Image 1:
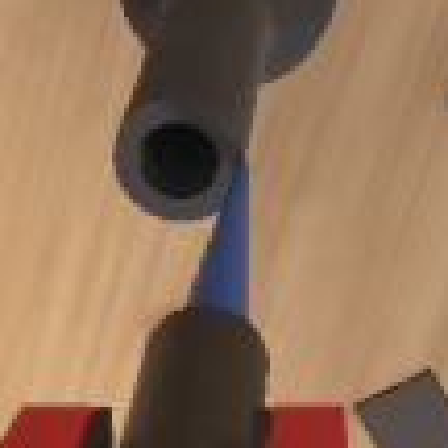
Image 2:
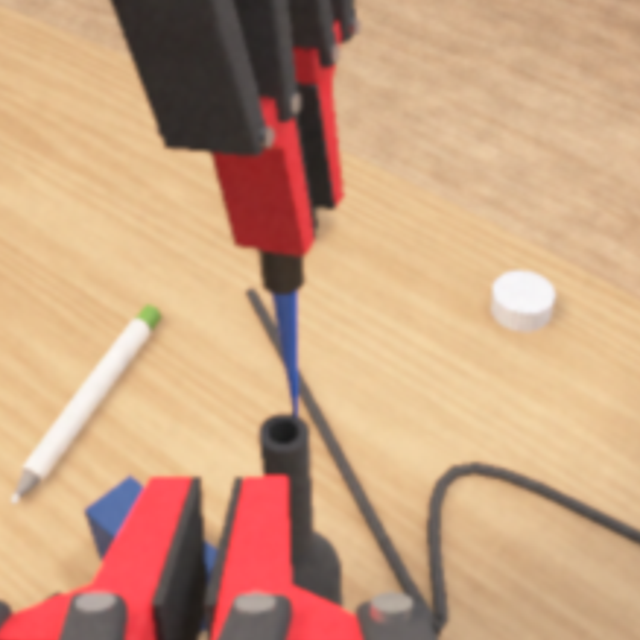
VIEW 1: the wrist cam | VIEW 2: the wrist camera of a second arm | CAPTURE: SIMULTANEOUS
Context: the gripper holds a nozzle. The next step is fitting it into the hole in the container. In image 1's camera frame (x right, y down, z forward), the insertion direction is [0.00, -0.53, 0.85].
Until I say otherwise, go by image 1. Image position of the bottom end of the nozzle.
x=242, y=167
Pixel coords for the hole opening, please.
x=178, y=160
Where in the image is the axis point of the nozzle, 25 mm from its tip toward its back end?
x=228, y=244
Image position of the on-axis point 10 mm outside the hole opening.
x=170, y=191
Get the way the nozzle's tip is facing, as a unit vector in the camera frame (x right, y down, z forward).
[-0.01, -0.51, 0.86]
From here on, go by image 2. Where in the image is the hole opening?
x=283, y=432
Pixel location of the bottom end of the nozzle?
x=295, y=414
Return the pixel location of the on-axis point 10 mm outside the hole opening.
x=282, y=410
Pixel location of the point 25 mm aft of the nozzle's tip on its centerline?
x=290, y=358
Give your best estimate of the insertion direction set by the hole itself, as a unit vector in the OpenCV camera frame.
[0.01, 0.57, 0.82]
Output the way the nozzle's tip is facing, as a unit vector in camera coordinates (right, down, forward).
[0.03, 0.59, 0.81]
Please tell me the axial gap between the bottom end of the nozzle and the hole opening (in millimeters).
0.2
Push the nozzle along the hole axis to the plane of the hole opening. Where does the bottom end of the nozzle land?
x=295, y=415
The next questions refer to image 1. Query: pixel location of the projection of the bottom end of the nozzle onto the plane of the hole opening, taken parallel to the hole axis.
x=242, y=167
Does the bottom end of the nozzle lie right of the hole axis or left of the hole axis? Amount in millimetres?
7.8 mm right
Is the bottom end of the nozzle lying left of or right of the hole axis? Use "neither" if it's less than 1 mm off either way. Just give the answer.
Right
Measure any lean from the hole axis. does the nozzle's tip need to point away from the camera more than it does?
no
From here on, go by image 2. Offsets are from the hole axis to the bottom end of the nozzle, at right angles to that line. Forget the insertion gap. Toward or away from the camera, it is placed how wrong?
Too far away from the camera
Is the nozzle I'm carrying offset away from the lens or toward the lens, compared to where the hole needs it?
It's offset away from the lens.
